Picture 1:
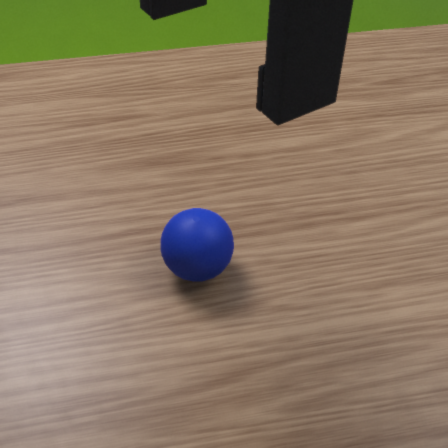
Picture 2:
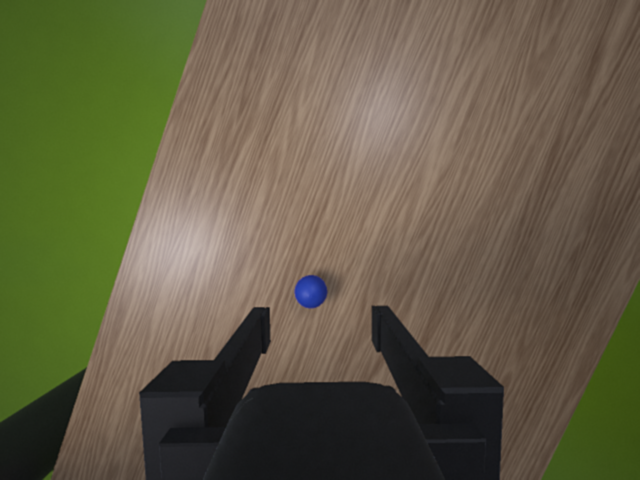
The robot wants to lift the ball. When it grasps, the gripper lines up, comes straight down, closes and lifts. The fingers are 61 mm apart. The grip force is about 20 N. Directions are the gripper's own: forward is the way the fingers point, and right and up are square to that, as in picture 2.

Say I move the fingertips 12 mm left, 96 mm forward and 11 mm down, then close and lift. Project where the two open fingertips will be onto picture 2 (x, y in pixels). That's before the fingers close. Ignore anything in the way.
[277, 295] and [339, 294]

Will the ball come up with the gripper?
Yes.

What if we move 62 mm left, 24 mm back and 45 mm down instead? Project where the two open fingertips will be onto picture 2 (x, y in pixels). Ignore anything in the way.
[145, 428] and [262, 426]

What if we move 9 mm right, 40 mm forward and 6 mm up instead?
[292, 294] and [372, 293]

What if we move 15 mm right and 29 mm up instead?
[294, 277] and [396, 276]
